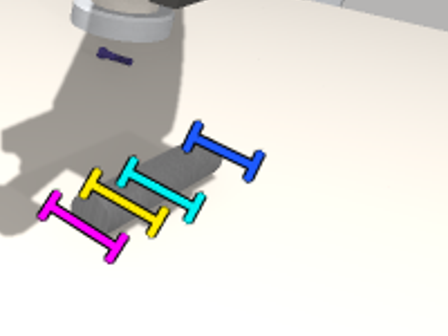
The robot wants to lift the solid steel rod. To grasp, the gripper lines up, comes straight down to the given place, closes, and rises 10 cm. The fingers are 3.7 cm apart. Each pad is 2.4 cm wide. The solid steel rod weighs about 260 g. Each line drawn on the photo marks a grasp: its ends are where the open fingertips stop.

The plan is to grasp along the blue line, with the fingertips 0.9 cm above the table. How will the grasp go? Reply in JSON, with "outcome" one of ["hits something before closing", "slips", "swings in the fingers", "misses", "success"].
{"outcome": "misses"}
